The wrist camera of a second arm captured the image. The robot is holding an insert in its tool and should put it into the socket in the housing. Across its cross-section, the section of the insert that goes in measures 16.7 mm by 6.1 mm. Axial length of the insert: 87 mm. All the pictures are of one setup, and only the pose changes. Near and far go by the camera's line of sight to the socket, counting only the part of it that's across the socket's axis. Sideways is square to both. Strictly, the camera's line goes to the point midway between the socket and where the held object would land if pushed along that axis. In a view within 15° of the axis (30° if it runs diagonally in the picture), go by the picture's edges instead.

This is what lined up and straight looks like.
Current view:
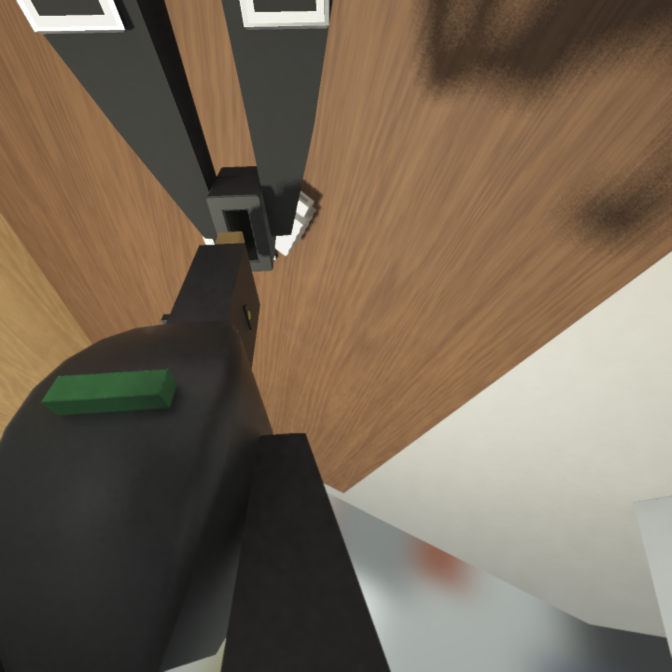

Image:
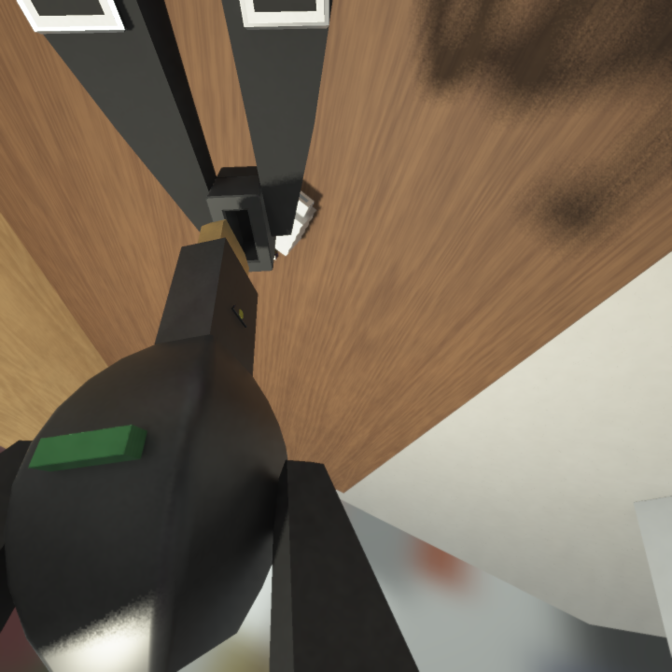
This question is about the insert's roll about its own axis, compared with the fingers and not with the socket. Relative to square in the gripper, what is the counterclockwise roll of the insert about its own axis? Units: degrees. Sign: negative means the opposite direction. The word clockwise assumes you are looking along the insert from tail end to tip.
29.8

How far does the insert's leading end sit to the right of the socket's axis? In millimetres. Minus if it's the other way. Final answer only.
-3.7

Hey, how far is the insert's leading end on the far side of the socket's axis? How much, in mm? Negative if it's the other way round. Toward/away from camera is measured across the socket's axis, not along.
-3.0

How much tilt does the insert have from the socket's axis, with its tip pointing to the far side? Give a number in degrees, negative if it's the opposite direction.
-7.9
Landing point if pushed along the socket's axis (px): (232, 225)
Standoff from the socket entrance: 8.5 mm
